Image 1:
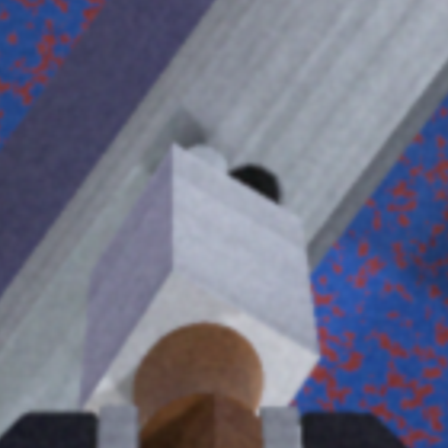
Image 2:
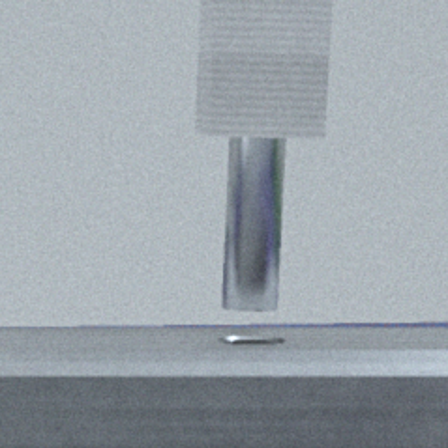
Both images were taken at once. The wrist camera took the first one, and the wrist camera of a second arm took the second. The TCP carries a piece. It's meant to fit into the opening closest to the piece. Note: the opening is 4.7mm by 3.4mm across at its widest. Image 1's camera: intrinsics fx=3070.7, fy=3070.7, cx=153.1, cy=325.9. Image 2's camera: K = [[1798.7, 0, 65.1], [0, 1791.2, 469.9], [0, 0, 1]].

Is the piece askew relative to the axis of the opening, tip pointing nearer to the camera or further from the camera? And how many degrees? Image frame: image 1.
further, 2°
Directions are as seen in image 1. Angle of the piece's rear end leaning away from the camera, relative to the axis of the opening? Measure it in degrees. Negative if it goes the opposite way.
-2
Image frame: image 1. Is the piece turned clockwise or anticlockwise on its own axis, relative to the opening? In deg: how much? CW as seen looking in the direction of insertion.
anticlockwise, 3°
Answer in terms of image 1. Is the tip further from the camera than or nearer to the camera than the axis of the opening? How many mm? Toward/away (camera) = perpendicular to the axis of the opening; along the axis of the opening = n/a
nearer, 2.2 mm
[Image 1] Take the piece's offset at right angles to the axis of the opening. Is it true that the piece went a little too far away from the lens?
No
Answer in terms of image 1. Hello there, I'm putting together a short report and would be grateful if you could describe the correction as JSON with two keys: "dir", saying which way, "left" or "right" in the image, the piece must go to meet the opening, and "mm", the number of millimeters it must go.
{"dir": "right", "mm": 2.8}
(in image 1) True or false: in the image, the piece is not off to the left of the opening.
False
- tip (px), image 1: (194, 179)
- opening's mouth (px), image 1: (243, 204)
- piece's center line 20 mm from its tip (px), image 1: (196, 288)
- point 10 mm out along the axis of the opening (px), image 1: (246, 261)
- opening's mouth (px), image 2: (251, 340)
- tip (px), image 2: (249, 308)
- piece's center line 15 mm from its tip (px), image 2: (259, 106)
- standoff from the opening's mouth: 1.8 mm
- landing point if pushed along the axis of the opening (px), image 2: (248, 333)
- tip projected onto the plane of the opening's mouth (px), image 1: (194, 169)
